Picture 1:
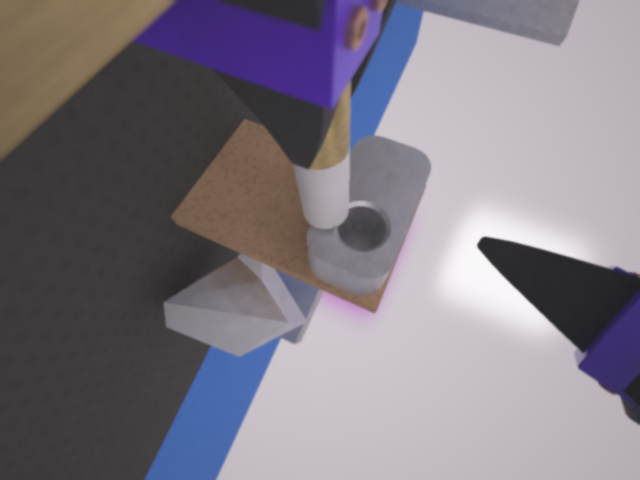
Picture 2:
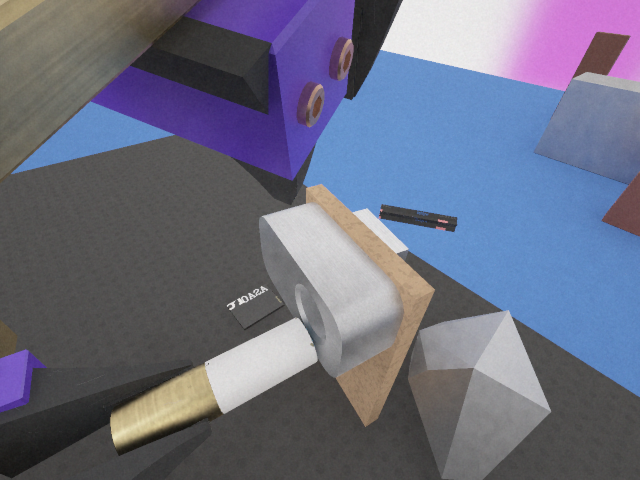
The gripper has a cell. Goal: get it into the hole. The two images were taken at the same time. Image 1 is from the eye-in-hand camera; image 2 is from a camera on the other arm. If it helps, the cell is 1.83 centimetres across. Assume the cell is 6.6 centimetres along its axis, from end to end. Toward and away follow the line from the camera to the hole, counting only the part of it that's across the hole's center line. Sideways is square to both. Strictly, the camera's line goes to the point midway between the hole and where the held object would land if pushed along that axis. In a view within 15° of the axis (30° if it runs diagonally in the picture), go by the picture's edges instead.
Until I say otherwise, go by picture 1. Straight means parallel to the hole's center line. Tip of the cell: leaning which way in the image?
Right

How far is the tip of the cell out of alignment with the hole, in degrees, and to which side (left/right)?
4 degrees, right

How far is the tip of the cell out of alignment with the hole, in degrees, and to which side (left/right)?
4 degrees, right

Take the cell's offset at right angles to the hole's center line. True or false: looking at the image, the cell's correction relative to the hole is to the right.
True

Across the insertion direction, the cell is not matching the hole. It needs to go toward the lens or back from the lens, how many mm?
Toward the lens, 5 mm.
